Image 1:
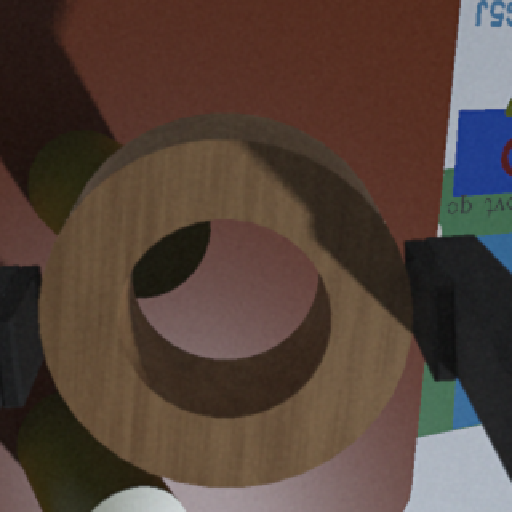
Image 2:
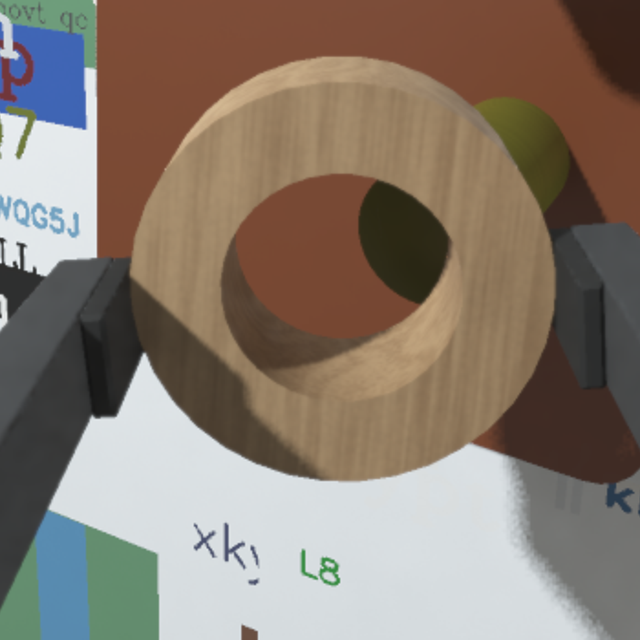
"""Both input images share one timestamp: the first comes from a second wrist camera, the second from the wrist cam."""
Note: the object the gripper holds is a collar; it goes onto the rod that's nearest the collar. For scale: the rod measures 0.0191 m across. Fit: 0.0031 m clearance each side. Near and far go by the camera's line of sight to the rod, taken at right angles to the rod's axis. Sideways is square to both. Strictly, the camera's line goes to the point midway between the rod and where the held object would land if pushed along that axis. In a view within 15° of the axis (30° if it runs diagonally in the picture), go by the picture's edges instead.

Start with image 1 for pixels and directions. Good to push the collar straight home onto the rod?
Not yet. Tilt the collar's back end 25° right and 3° up in the image, pivoting on its leading end. Move the collar 6.3 mm left and 3.0 mm up in the image. Then slide it straight on.
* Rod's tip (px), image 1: [150, 234]
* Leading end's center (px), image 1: [224, 273]
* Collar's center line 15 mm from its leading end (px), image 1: [224, 319]
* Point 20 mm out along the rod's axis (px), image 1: [206, 275]
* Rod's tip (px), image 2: [426, 237]
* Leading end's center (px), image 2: [341, 239]
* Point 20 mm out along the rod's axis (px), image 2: [361, 301]
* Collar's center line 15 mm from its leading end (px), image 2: [341, 288]
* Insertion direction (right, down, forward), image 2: [0.45, -0.23, 0.86]
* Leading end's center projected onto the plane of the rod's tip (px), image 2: [381, 206]
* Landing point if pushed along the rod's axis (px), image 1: [190, 249]
